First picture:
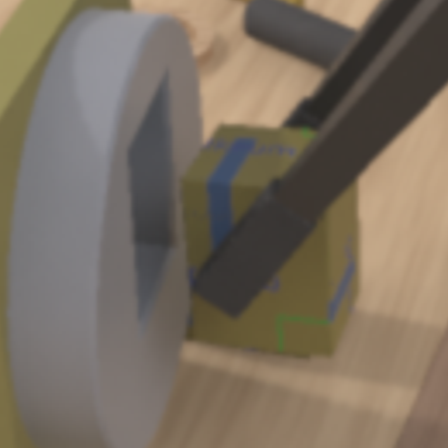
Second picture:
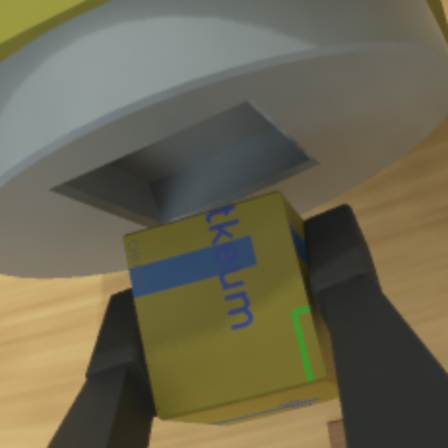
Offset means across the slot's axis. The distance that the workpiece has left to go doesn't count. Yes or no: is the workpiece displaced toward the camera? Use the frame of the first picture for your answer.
No

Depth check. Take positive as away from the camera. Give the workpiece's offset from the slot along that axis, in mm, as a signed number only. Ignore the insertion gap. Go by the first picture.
+3.4

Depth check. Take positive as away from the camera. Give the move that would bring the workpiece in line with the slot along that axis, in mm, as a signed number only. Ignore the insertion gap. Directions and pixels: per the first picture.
-3.4

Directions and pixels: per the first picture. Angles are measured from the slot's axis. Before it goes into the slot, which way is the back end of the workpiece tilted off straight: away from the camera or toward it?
The back end is tilted 7° toward the camera.

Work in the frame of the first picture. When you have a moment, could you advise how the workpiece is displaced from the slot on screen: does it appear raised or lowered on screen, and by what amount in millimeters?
Lowered, 4.7 mm
